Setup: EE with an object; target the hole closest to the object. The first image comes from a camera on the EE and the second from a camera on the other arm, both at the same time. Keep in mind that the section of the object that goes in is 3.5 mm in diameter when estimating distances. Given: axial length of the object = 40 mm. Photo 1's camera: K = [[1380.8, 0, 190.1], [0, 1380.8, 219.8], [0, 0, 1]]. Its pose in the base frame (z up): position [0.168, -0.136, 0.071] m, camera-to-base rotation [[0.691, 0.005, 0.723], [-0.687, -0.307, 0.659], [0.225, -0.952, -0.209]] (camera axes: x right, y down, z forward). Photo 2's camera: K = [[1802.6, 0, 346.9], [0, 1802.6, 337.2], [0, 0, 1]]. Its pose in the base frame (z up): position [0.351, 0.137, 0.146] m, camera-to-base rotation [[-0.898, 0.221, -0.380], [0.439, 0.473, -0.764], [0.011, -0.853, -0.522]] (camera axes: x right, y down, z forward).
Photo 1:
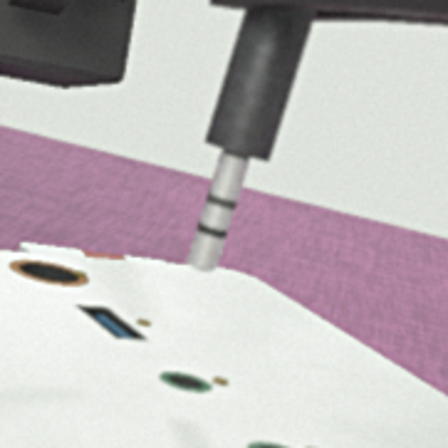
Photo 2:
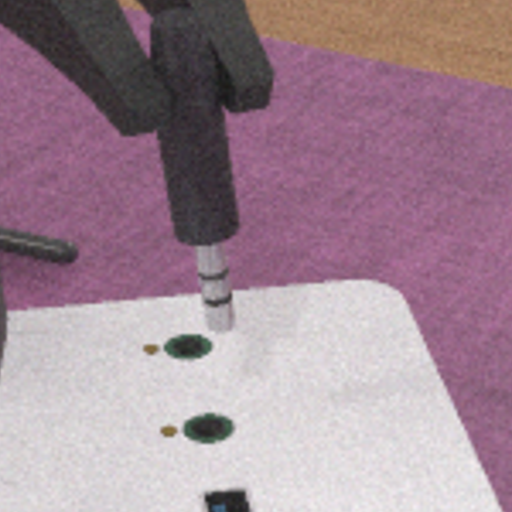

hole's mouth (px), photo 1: [185, 382]
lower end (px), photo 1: [200, 269]
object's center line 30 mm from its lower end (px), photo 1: [279, 14]
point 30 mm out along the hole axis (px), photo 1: [245, 134]
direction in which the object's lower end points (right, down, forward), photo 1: [-0.29, 0.95, 0.12]
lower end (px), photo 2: [221, 327]
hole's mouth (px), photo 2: [208, 428]
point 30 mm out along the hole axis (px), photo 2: [200, 212]
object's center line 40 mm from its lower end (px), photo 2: [175, 22]
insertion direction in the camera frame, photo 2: [-0.01, 0.85, 0.52]
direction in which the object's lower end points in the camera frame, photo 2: [0.09, 0.82, 0.57]
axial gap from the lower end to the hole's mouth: 14.0 mm
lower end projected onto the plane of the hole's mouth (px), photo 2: [224, 423]
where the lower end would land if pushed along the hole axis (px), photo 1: [172, 383]

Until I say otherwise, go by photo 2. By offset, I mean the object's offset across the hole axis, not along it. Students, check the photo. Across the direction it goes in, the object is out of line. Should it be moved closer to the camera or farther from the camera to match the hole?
Closer

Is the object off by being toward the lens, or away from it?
Away from the lens, 0.9 mm.

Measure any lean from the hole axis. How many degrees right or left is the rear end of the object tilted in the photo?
6° left.

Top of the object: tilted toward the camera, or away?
Toward

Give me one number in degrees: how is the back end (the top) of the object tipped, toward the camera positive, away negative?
+3°

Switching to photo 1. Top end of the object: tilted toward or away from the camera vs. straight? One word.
away

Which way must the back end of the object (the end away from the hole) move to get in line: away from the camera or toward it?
Toward it
